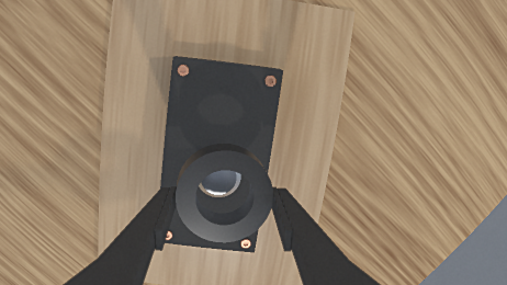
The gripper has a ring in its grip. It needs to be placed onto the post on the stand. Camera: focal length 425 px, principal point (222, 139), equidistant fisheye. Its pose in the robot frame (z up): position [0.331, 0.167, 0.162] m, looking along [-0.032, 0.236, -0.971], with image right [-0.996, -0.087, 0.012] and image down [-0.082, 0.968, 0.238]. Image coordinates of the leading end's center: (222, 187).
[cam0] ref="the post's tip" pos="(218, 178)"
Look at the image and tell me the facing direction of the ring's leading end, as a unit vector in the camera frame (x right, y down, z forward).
[-0.07, -0.21, 0.98]
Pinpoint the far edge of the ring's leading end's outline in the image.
(223, 229)
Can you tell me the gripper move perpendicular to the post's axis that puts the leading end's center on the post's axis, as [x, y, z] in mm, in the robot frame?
[1.5, 1.7, 0.0]
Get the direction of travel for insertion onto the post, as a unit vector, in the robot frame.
[0.00, 0.00, -1.00]
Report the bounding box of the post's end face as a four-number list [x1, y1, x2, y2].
[200, 160, 236, 194]
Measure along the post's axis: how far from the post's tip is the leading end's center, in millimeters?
16.8 mm
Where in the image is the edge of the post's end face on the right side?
(236, 177)
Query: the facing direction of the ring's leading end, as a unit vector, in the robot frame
[0.05, 0.03, -1.00]
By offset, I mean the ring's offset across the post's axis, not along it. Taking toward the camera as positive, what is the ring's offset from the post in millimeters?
1.6 mm
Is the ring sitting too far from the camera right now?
No
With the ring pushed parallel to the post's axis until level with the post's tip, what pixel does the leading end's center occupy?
(222, 174)
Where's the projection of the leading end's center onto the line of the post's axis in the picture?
(218, 191)
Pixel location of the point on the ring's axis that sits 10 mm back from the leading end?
(224, 196)
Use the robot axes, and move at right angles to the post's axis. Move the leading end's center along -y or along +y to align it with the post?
+y
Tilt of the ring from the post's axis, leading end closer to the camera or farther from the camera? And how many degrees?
farther, 1.5 degrees
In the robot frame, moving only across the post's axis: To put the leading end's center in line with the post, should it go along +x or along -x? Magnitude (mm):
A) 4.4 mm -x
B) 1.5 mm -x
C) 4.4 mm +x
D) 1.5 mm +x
D
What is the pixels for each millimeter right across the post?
2.3
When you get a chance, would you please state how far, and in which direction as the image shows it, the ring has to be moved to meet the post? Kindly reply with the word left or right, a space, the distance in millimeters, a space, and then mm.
left 1.7 mm
